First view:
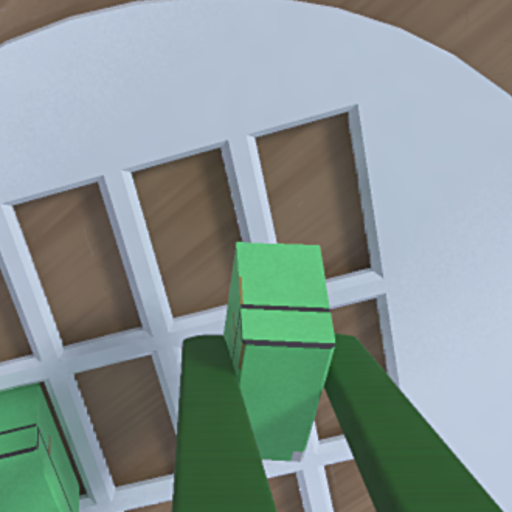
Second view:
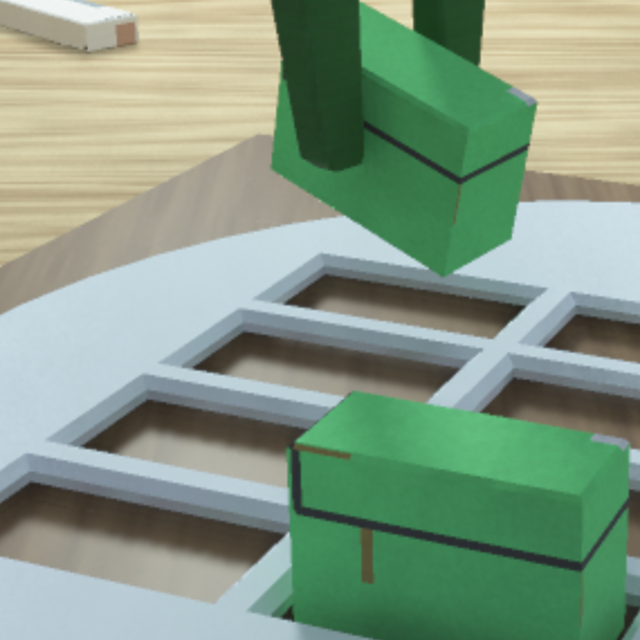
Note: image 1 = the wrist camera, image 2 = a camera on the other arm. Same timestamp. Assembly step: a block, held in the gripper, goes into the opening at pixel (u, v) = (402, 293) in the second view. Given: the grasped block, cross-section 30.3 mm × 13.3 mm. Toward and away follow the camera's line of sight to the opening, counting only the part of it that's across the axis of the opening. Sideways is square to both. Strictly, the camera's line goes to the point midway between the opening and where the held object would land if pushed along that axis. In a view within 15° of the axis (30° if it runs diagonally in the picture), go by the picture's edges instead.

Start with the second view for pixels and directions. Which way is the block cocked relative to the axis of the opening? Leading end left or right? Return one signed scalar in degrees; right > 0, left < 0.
-8
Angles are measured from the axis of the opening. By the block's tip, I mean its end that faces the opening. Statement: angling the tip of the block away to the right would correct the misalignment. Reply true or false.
true
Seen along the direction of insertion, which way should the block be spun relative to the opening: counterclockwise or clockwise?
It should be spun counterclockwise.
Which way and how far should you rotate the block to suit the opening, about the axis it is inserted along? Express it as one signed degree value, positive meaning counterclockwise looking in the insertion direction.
+16°
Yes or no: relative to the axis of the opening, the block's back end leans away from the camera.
No
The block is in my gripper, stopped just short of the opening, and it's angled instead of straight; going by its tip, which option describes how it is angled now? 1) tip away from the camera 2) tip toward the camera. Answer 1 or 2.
1
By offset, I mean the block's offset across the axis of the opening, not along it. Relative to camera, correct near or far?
Far
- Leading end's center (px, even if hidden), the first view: (265, 305)
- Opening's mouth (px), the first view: (317, 210)
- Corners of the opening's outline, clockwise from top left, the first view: (255, 140), (350, 113), (375, 274), (288, 296)
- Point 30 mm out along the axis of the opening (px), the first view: (364, 289)
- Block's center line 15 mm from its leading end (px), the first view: (271, 372)
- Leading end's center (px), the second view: (389, 207)
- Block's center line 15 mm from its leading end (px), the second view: (404, 109)
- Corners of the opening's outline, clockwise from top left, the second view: (266, 297), (324, 257), (535, 290), (488, 333)
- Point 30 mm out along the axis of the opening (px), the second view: (398, 91)
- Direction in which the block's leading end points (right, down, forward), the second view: [-0.20, 0.82, 0.54]
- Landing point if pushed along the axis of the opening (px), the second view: (392, 338)
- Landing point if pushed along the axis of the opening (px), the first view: (246, 255)
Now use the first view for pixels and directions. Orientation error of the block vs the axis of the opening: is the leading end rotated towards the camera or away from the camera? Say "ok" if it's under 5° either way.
Towards
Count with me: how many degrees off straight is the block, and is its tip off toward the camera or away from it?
11 degrees, toward the camera.
